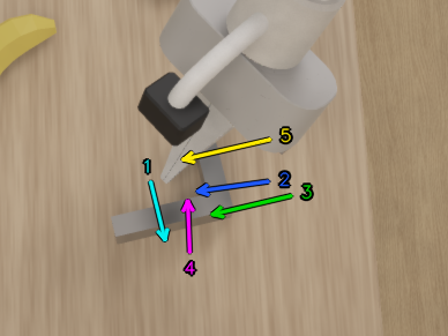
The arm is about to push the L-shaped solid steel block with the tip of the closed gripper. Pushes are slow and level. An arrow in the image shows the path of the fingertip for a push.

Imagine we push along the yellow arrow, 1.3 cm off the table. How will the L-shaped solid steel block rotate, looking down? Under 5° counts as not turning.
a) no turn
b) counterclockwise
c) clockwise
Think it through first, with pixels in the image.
The push goes from [269, 139] to [183, 159].
In the image, it goes mostly left.
The center of mass is at [186, 192].
The push's line passes above the center of mass.
Pushing left, above the center of mass, turns it counterclockwise.
Answer: b
